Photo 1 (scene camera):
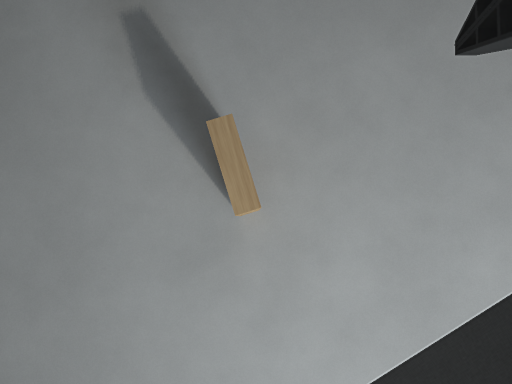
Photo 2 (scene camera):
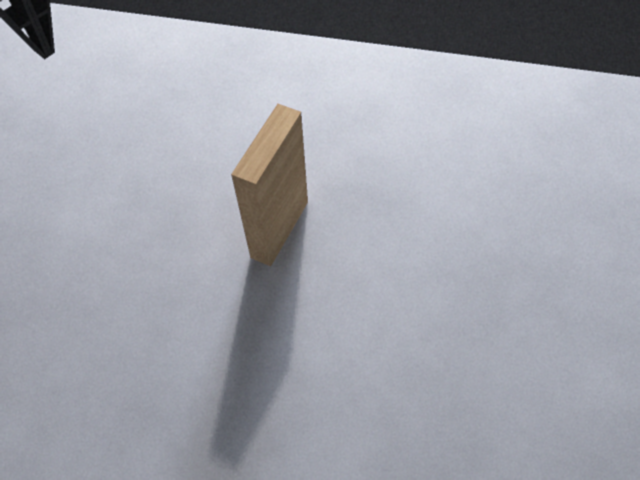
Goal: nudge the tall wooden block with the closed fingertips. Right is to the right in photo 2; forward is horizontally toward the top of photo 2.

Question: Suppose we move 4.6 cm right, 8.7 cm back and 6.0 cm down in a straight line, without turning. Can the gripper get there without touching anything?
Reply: Yes
